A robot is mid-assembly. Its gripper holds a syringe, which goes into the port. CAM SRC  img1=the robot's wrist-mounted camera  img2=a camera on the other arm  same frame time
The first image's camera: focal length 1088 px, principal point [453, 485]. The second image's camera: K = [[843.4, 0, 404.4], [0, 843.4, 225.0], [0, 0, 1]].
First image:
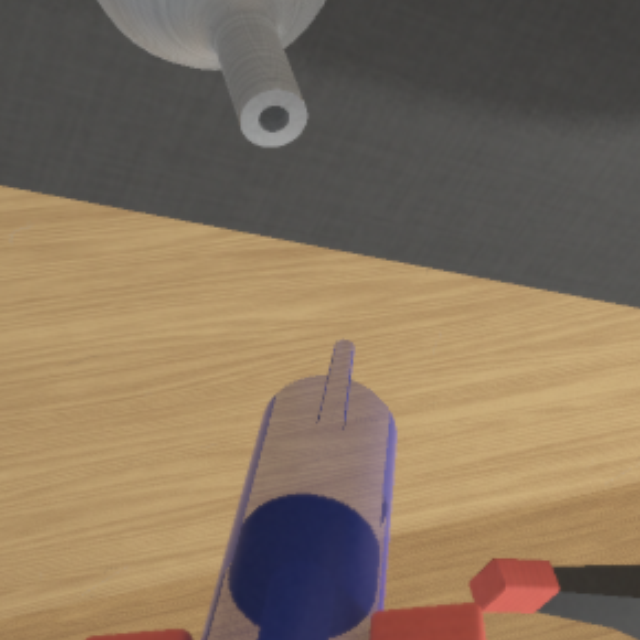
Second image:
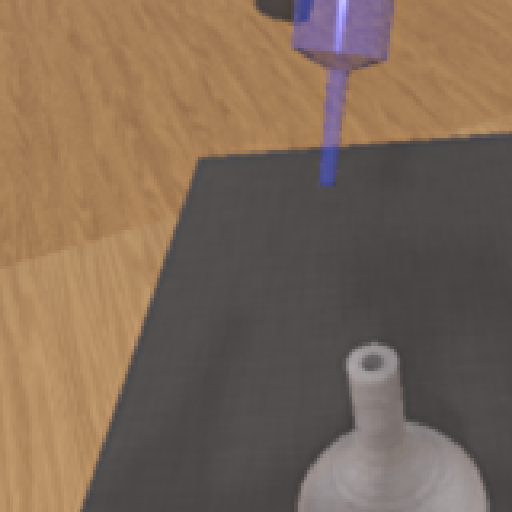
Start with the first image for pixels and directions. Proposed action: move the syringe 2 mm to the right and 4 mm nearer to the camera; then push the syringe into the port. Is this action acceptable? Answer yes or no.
No. Tilt the syringe's back end 13.2° to the right and 26.0° further from the camera, pivoting on its tip. Then make that move, and push it straight in.

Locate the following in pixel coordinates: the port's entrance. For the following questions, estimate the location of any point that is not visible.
[274, 119]

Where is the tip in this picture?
[344, 348]

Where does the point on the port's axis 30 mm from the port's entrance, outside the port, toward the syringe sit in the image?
[318, 242]

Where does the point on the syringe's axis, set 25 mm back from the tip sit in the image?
[328, 438]

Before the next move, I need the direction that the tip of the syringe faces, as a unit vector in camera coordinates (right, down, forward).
[0.00, -0.57, 0.82]

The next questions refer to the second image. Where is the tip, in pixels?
[327, 184]

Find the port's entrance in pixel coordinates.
[372, 362]

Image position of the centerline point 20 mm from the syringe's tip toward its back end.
[337, 77]

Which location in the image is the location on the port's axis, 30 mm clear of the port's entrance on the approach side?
[357, 257]

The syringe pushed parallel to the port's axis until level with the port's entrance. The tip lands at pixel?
[355, 366]

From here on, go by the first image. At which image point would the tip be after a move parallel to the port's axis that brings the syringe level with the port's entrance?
[270, 138]

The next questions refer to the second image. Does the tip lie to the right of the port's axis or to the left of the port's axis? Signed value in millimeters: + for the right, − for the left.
-4

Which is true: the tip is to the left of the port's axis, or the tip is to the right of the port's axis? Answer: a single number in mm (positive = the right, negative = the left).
-4
